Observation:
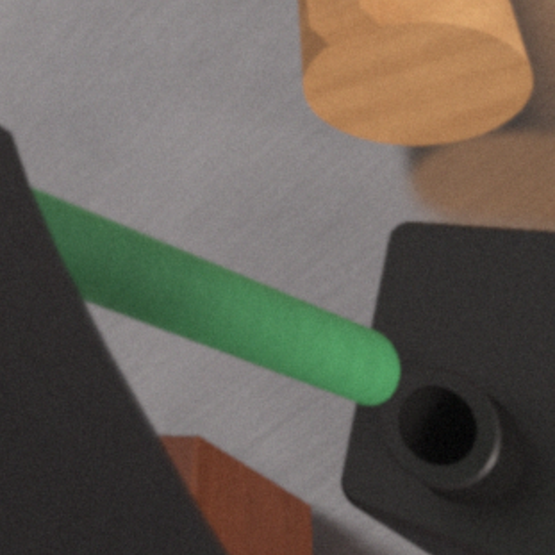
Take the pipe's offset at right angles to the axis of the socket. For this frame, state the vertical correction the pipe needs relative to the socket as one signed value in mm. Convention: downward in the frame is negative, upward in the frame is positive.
-0.8 mm

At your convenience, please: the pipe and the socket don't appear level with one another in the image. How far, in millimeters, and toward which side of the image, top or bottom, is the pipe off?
Toward the top, 0.8 mm

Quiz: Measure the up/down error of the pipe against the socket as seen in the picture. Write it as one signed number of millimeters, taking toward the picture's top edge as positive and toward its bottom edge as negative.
+0.8 mm

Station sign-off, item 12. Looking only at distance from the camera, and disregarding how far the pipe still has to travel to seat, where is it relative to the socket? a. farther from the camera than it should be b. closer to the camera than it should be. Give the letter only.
a

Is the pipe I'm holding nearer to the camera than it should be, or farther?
It's farther than it should be.

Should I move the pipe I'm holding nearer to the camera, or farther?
I should move it nearer.

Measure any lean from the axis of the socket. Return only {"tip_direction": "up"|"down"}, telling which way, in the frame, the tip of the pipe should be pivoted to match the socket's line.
{"tip_direction": "down"}
